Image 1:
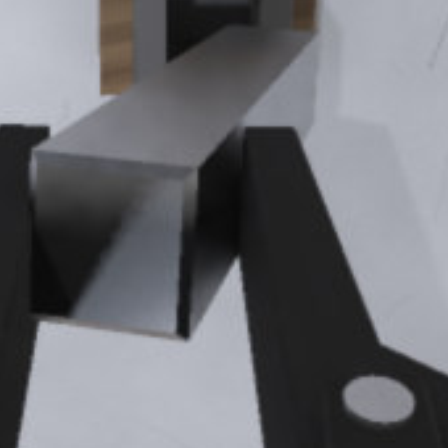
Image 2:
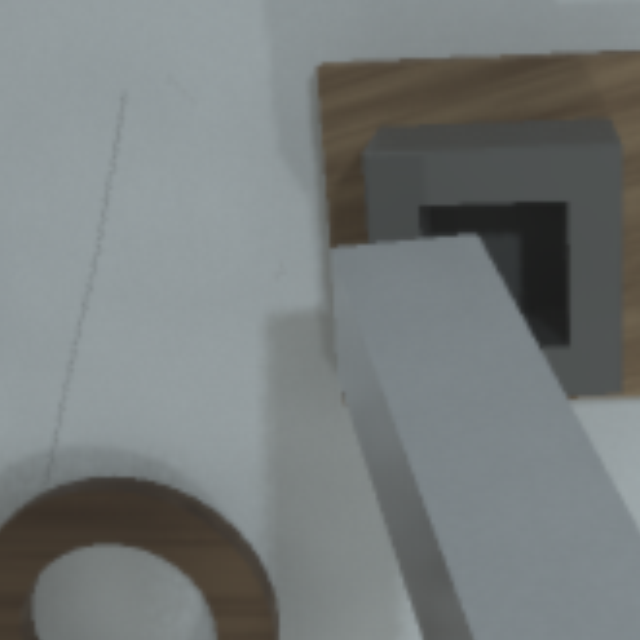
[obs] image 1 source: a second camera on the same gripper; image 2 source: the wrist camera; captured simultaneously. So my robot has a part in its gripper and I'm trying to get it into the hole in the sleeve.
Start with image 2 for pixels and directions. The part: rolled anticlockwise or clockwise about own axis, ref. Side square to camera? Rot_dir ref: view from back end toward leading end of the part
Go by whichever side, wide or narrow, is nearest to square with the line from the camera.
clockwise
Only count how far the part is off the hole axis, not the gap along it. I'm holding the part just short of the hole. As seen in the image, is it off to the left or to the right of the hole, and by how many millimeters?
To the left, 10 mm
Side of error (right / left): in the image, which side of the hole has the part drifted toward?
Left
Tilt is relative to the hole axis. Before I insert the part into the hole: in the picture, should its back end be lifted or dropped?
Lifted
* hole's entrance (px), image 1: (212, 40)
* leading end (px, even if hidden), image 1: (272, 72)
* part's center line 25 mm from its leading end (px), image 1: (246, 99)
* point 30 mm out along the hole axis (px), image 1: (221, 115)
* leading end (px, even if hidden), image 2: (404, 303)
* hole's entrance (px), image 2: (496, 277)
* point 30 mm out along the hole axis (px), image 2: (491, 346)
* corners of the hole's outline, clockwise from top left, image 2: (418, 206), (568, 200), (570, 347), (426, 351)
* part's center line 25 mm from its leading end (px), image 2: (456, 425)
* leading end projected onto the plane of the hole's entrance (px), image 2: (412, 276)
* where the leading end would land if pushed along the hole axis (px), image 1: (265, 42)
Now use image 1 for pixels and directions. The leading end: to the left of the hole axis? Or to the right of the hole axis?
right
